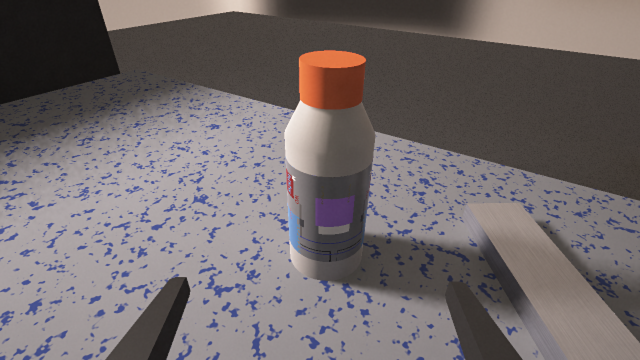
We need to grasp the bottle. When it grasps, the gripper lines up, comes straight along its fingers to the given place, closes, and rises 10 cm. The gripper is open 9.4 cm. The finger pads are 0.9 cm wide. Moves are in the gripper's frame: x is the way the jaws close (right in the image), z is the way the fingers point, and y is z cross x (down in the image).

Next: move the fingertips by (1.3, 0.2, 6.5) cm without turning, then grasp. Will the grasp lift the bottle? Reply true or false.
true

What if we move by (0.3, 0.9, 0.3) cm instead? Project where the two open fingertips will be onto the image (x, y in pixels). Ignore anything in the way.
(204, 292) and (447, 296)

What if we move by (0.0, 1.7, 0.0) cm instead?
(197, 312) and (437, 316)

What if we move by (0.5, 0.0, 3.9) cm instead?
(228, 216) and (433, 219)

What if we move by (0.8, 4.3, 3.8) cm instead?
(244, 280) and (423, 283)

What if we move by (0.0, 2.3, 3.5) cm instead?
(221, 256) and (414, 259)

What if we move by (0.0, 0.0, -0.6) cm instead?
(182, 298) and (452, 303)

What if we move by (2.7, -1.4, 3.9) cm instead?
(274, 192) and (490, 195)

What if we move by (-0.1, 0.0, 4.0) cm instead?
(214, 214) and (418, 217)
